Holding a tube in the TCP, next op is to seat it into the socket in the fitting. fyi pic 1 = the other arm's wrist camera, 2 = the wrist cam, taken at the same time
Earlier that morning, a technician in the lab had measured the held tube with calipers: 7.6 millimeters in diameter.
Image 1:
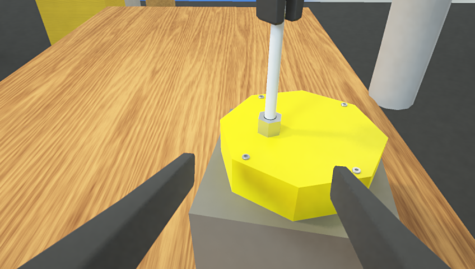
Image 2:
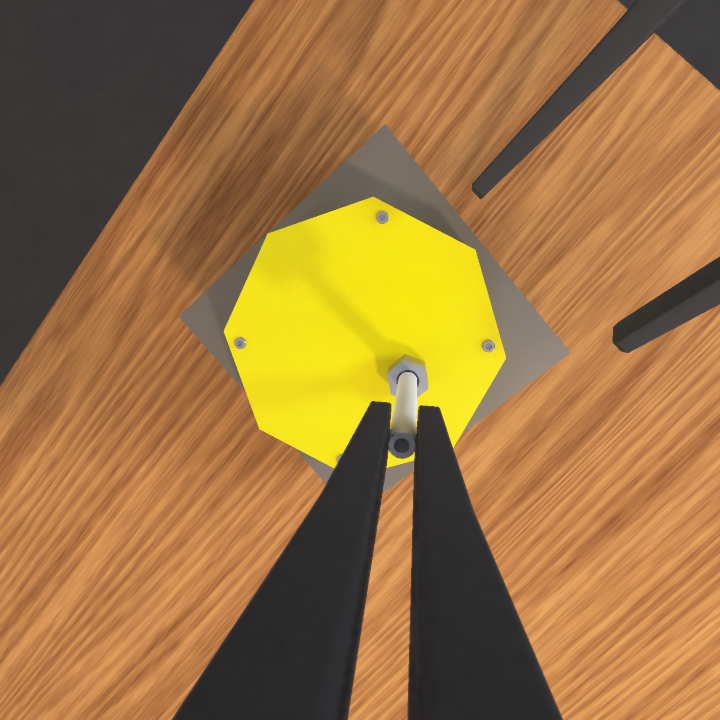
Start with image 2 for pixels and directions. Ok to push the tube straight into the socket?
Yes. It's lined up and straight, so guide it straight in.
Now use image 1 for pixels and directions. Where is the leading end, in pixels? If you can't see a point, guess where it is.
(270, 116)
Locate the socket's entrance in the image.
(270, 116)
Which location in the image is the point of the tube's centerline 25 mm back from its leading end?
(272, 84)
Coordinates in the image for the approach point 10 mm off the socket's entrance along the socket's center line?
(271, 104)
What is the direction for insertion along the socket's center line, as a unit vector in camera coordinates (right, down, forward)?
[0.00, 0.81, 0.58]
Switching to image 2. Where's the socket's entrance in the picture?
(407, 381)
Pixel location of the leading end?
(407, 380)
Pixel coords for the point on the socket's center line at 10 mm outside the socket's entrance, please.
(407, 387)
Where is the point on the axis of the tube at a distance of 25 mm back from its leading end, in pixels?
(406, 396)
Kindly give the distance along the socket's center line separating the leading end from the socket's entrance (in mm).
0
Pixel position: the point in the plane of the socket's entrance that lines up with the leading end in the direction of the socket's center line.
(407, 380)
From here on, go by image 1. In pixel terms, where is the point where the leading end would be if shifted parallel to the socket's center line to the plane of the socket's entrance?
(270, 116)
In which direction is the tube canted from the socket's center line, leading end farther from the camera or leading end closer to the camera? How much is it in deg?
0 degrees
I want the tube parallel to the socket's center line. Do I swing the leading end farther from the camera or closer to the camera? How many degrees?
0 degrees
